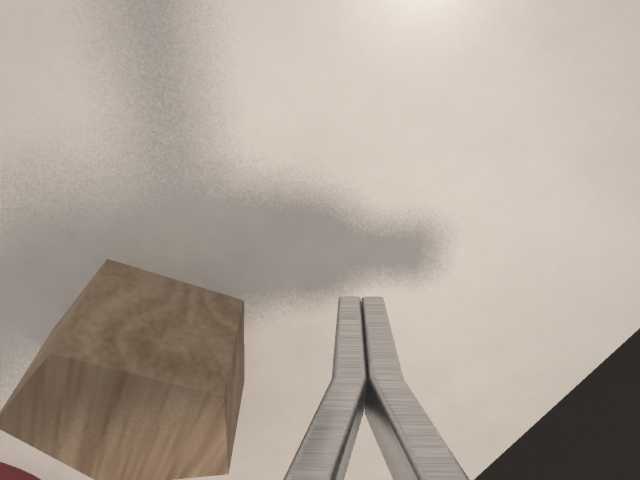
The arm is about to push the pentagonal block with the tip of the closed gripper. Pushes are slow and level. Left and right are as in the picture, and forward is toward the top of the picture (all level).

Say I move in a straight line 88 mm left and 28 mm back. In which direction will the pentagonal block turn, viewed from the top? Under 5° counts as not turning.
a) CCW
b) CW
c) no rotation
a
